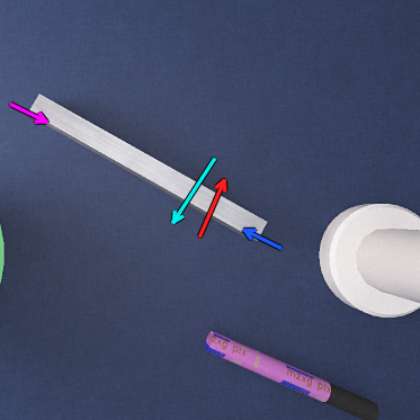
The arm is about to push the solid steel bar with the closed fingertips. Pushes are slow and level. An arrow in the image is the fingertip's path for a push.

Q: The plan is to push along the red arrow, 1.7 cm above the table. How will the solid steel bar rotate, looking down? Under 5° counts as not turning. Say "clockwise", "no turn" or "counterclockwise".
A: counterclockwise
